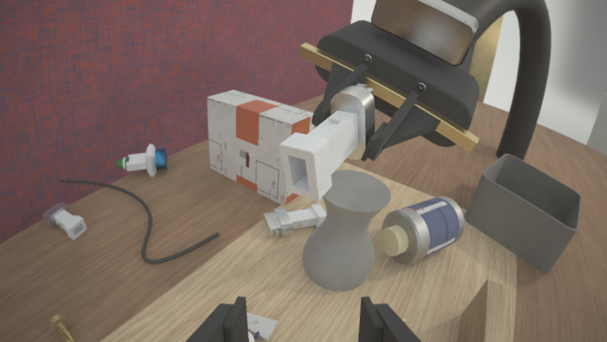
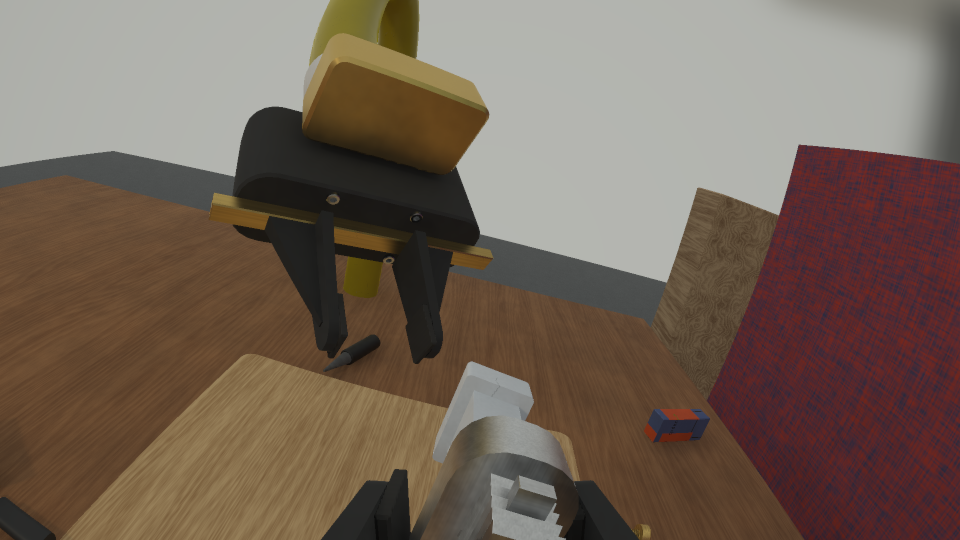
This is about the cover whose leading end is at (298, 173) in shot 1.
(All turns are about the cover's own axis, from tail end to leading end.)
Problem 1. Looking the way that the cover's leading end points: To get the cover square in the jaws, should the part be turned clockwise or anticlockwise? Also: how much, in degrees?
22° anticlockwise
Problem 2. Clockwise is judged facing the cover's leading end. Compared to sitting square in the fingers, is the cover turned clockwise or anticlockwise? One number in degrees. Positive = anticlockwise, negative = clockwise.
22
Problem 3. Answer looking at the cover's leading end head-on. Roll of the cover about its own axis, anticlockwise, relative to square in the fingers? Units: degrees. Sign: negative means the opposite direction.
22
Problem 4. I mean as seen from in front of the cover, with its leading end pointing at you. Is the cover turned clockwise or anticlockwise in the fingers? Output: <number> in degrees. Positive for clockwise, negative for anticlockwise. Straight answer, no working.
-22
